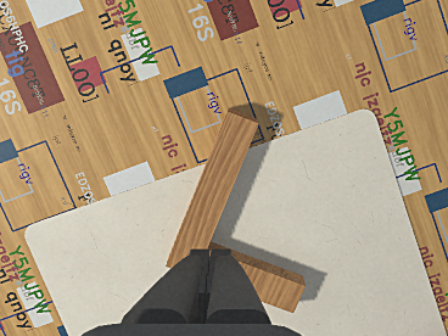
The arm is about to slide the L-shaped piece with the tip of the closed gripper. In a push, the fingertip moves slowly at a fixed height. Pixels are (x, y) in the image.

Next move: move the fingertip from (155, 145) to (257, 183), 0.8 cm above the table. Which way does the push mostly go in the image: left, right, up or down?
right

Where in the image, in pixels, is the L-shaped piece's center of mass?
(226, 225)

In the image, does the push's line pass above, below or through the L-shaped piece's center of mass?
Above it

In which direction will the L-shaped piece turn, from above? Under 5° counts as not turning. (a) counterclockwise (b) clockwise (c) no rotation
b
